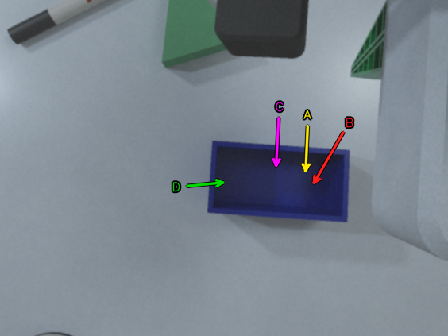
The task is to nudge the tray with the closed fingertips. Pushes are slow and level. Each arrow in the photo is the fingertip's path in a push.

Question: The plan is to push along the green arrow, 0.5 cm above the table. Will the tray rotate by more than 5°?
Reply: No

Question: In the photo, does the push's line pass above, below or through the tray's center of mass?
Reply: Through it

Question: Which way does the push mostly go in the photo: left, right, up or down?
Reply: right

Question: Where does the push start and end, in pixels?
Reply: From (187, 186) to (222, 182)
